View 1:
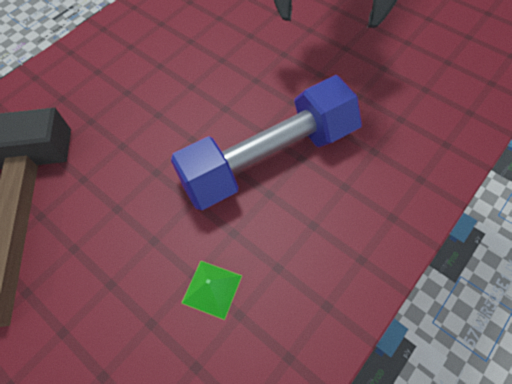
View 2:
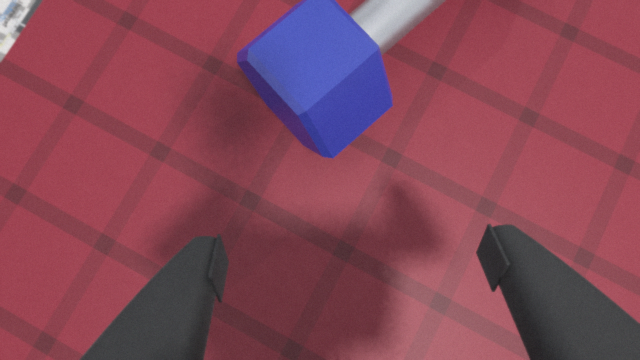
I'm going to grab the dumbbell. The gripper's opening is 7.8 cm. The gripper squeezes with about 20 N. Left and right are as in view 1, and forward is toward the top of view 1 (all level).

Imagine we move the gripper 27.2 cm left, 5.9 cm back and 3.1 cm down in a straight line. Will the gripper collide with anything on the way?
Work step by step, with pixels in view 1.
Path of the gripper's tip: (329, 23) to (64, 95)
Height above the table: 7.8 cm to 4.7 cm
Nothing is in the way.
Answer: No
